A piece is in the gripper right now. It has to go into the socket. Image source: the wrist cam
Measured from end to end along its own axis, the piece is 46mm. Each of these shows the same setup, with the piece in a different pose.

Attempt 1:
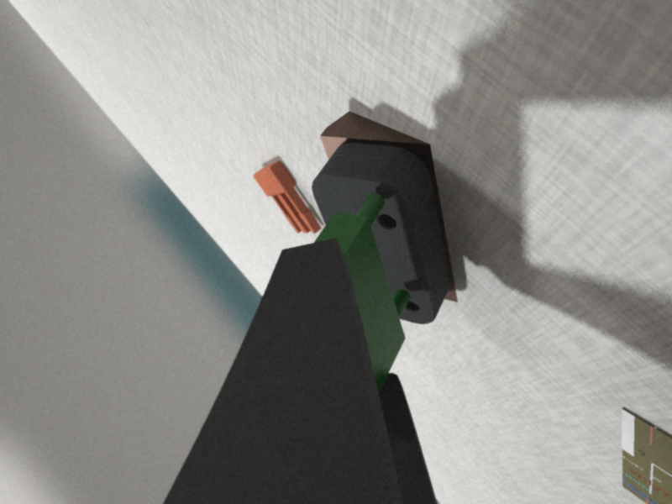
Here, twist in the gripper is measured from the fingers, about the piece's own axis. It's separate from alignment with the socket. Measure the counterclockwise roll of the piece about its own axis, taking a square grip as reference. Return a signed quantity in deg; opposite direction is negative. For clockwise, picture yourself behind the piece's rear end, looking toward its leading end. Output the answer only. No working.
-2
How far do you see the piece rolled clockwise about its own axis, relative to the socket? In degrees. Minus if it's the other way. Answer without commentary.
0
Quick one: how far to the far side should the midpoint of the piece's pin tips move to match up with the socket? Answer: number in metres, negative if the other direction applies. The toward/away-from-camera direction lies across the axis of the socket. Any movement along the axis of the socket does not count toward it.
0.0104
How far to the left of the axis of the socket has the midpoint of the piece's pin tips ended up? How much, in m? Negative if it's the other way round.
0.0052
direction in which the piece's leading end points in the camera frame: [0.47, -0.72, 0.51]

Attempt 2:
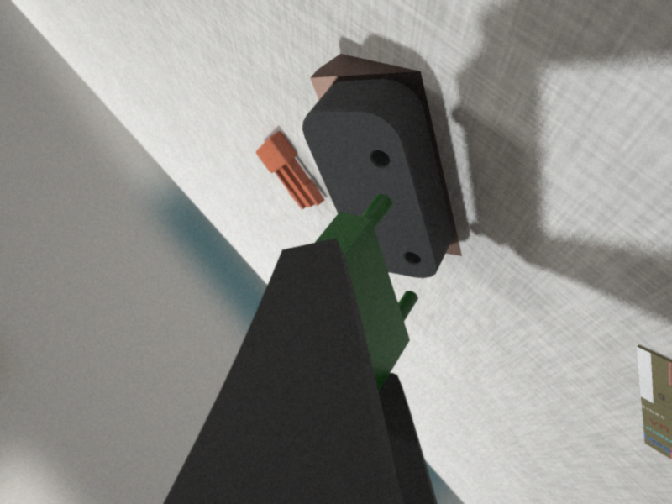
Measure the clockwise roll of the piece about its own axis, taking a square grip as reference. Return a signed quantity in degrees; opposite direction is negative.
2
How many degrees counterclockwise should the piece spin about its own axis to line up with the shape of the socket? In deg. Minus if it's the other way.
3
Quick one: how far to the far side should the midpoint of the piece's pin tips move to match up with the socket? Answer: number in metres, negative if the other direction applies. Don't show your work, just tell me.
-0.0018
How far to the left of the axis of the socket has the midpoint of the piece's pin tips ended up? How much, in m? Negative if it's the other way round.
-0.0067
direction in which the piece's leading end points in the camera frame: [0.55, -0.70, 0.45]

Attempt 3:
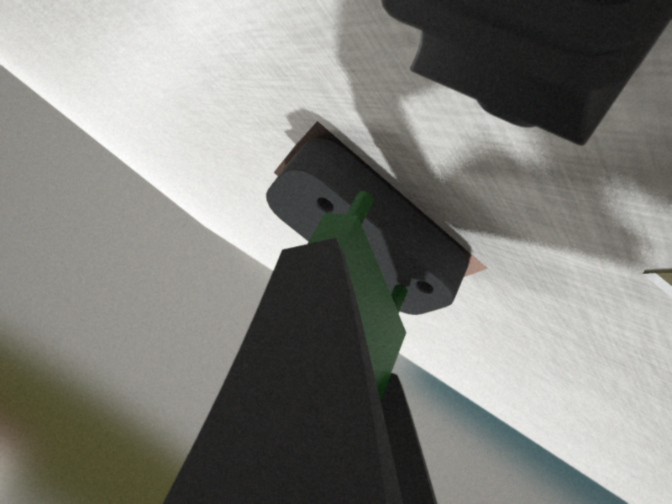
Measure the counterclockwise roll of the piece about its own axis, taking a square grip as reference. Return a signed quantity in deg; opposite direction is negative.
0
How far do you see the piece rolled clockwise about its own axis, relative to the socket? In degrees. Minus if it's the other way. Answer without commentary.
38
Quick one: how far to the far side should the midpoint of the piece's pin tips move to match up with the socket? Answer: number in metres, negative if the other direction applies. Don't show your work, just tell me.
0.0063
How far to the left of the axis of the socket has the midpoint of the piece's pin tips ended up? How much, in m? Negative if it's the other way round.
-0.0026
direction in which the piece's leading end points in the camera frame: [0.41, -0.76, 0.51]

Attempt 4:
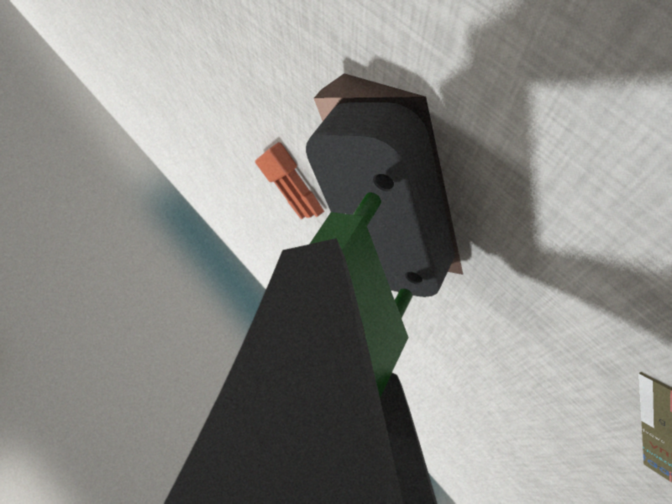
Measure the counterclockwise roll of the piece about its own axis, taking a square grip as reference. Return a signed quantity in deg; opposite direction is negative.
0
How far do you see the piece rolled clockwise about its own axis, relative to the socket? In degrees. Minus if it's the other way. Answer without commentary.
0
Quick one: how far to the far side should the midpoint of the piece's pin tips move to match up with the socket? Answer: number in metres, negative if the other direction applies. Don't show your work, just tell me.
-0.0004
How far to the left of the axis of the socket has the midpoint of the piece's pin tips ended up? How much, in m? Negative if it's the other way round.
0.0001
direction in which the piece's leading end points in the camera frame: [0.47, -0.73, 0.50]

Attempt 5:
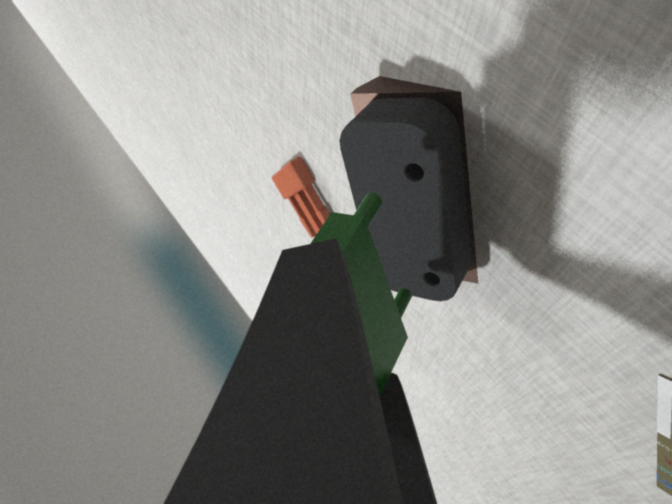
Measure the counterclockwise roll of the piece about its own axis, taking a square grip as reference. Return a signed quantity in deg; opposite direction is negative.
-1
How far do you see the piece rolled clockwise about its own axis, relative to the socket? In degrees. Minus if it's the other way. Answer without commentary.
1
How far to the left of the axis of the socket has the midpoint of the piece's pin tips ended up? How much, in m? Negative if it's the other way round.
0.0050
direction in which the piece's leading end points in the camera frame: [0.47, -0.73, 0.50]

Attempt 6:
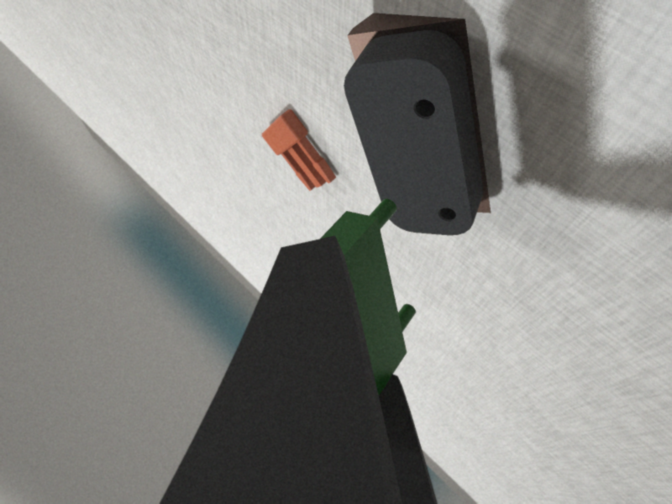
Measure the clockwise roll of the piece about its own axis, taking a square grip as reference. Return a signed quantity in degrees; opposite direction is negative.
1
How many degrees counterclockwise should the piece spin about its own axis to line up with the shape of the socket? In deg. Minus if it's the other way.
1
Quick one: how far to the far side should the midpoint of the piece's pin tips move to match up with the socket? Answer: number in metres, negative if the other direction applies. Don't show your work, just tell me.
-0.0144
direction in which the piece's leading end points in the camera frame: [0.57, -0.62, 0.54]

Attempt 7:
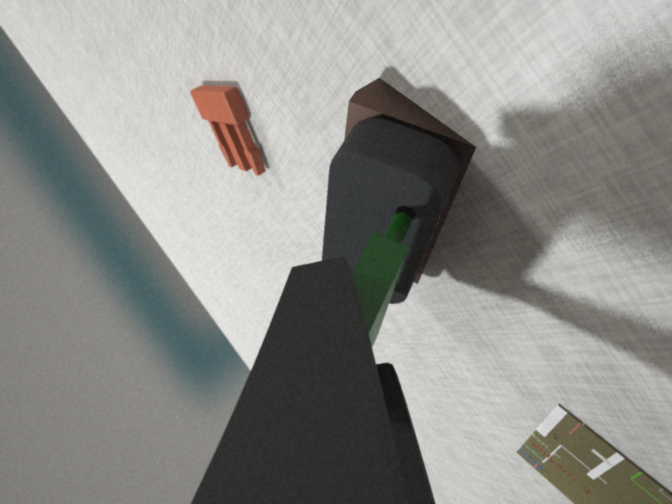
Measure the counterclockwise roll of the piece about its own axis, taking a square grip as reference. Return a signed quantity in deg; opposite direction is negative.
-25
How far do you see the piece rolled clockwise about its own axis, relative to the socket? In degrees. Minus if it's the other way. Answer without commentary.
0
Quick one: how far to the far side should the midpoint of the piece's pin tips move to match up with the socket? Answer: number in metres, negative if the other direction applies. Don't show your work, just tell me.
0.0003
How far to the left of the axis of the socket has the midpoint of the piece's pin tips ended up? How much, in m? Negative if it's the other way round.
0.0002
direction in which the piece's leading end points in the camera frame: [0.43, -0.75, 0.51]

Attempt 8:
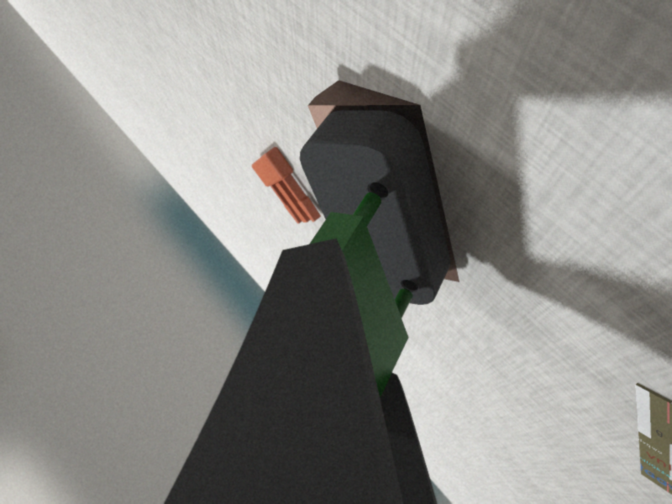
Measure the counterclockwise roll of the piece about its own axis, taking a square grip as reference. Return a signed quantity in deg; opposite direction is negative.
0
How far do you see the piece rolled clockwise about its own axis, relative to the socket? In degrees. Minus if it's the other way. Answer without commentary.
0
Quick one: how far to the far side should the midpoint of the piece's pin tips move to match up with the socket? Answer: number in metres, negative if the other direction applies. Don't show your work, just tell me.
0.0000
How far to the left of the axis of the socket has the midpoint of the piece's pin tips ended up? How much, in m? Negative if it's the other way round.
0.0000
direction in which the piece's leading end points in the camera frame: [0.47, -0.73, 0.50]
